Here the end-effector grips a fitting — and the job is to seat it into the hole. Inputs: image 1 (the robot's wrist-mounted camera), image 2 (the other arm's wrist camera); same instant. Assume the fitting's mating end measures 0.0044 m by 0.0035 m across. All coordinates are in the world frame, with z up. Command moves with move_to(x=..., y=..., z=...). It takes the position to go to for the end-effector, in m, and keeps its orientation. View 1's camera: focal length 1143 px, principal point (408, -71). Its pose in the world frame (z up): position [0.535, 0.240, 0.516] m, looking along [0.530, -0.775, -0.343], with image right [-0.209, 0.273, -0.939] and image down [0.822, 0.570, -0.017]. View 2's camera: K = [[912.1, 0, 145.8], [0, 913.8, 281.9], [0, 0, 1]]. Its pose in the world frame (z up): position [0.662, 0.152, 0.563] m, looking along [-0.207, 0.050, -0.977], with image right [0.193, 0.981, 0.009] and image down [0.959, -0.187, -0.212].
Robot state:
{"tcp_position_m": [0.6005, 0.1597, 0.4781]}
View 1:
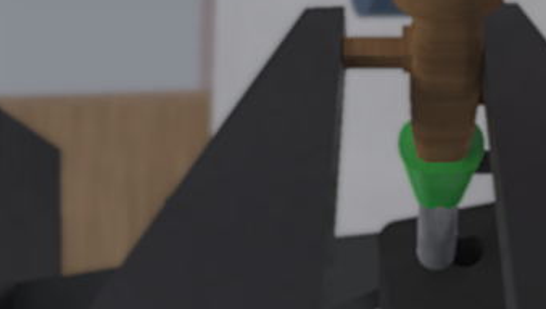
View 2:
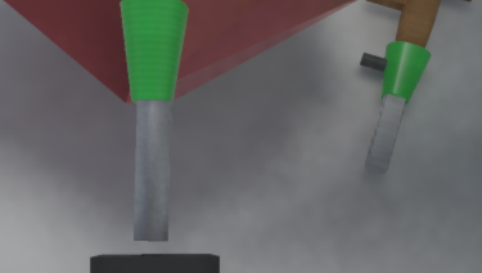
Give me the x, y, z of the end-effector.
[0.6005, 0.1597, 0.4781]
